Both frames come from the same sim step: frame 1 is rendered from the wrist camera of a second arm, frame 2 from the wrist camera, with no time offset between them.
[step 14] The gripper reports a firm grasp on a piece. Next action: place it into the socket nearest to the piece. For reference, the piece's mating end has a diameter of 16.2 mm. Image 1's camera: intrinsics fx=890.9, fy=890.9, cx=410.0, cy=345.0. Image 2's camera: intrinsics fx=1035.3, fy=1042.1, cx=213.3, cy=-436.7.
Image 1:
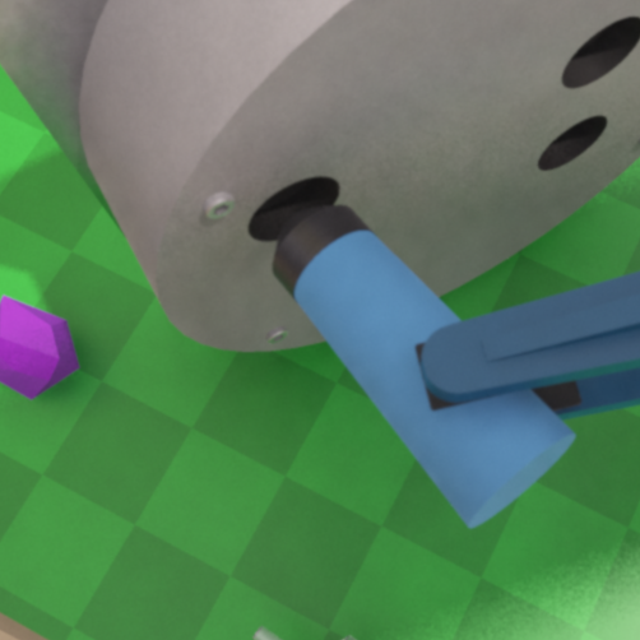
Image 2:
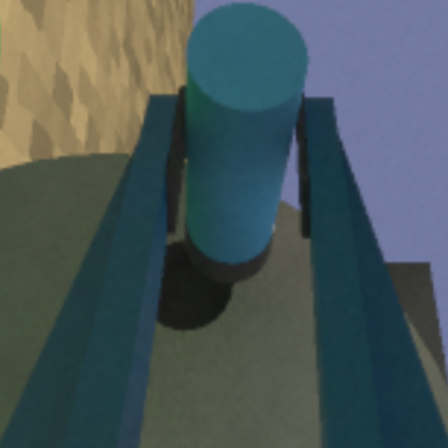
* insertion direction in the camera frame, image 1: [-0.50, -0.83, 0.26]
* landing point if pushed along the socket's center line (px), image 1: (280, 193)
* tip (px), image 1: (299, 226)
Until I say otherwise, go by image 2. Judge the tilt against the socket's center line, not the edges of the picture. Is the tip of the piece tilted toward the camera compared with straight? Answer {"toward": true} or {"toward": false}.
{"toward": false}
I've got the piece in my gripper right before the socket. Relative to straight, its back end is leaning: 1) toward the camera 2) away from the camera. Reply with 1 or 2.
1
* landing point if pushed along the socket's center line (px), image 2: (227, 275)
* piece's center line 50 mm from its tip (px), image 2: (245, 67)
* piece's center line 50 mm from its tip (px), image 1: (506, 463)
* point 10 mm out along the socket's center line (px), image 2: (184, 242)
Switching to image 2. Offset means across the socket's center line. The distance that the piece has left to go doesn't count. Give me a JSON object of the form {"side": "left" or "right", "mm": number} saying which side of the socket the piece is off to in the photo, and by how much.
{"side": "right", "mm": 7.6}
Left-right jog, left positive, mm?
7.6 mm
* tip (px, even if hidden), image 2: (226, 249)
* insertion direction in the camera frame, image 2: [0.03, 0.95, 0.31]
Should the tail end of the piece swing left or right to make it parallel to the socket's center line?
left
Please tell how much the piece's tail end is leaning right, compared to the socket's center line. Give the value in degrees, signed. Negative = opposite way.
4
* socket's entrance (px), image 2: (186, 283)
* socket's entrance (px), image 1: (294, 210)
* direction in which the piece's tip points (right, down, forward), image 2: [-0.06, 0.89, 0.46]
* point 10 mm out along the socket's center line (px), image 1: (322, 257)
